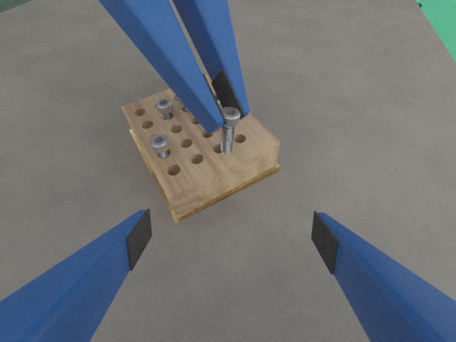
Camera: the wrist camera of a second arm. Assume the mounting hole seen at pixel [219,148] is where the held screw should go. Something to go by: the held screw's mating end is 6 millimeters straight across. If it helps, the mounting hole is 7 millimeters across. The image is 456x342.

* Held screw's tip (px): [226, 150]
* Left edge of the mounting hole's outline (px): [212, 148]
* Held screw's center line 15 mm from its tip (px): [228, 127]
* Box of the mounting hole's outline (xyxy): [212, 143, 225, 153]
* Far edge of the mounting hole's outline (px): [218, 143]
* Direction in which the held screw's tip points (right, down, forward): [-0.07, 0.67, 0.73]
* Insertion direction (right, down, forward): [0.05, 0.61, 0.79]
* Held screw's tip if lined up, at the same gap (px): [218, 143]
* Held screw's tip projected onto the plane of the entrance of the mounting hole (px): [226, 155]
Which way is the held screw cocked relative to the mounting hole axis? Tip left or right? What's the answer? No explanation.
Left
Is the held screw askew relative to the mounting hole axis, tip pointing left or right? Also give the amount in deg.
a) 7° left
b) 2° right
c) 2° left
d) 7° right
a
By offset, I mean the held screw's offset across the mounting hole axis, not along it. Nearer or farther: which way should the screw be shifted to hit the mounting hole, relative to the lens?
Farther
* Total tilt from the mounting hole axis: 9°
